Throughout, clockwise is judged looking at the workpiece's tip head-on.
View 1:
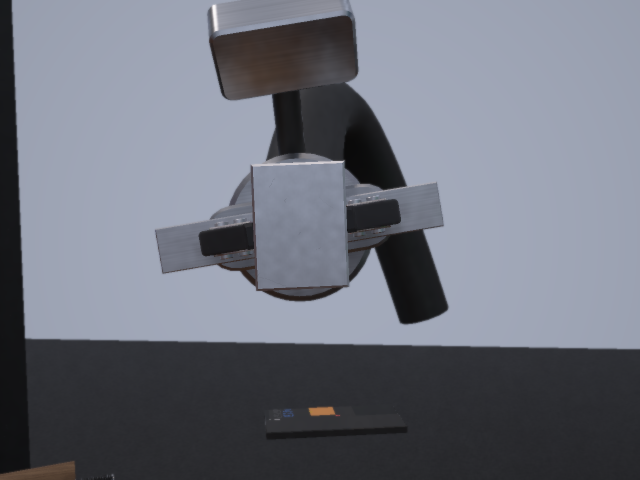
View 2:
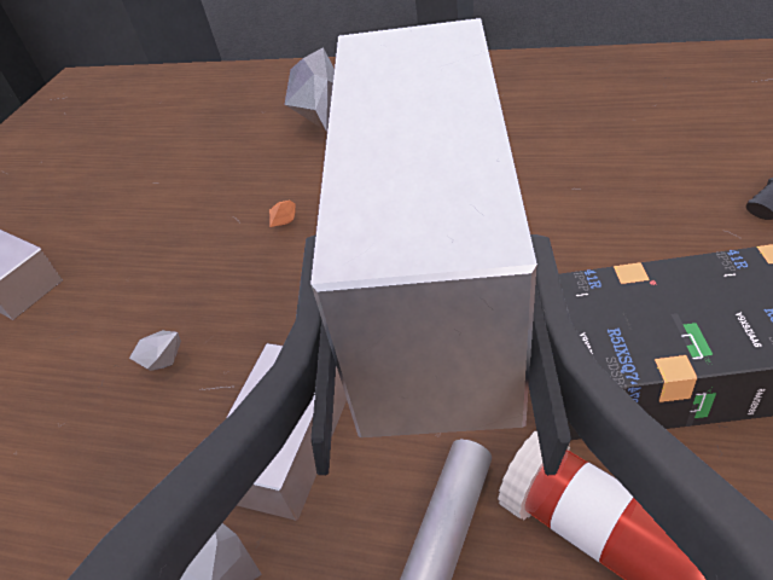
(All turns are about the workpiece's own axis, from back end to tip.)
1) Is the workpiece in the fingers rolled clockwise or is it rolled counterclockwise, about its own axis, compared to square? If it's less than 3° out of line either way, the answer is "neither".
clockwise
